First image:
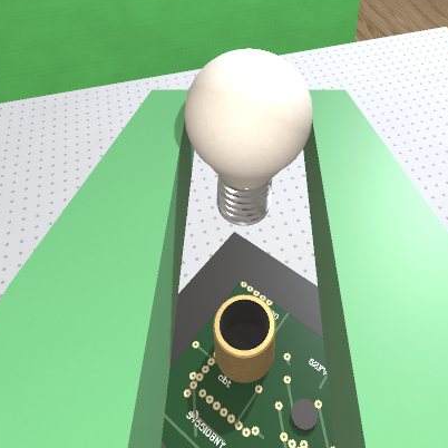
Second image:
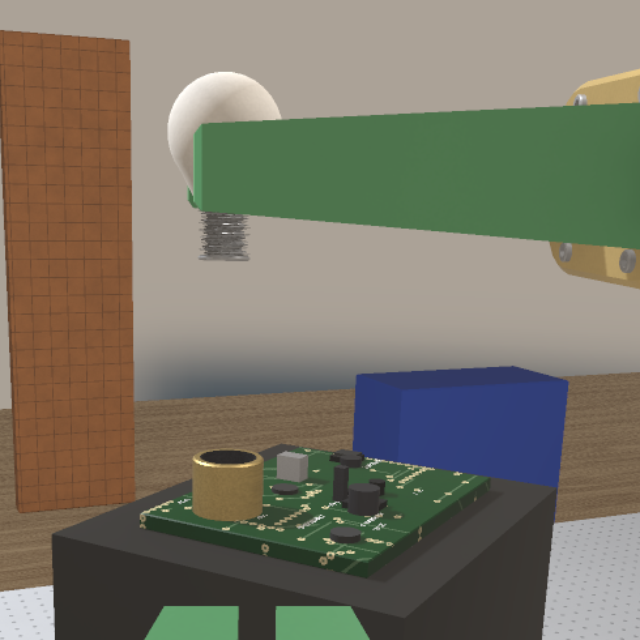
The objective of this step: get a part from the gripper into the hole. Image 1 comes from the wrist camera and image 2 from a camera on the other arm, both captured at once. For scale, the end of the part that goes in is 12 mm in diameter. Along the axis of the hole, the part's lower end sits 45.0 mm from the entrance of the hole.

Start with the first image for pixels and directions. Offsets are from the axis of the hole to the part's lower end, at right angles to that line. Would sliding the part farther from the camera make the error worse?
Yes
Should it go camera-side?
Yes.
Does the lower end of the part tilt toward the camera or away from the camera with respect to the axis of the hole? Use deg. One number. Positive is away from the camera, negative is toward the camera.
0
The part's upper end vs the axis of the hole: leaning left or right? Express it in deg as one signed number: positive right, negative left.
+3
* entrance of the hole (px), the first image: [244, 323]
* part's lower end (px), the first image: [243, 204]
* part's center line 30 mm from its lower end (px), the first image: [249, 99]
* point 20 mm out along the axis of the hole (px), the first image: [244, 278]
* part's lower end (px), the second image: [224, 260]
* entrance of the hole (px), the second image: [228, 457]
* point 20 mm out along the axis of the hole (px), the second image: [229, 372]
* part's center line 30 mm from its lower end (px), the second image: [225, 118]
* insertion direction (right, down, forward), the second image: [-0.02, 0.96, 0.26]
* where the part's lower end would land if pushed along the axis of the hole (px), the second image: [221, 457]
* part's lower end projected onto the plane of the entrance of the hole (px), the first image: [244, 317]
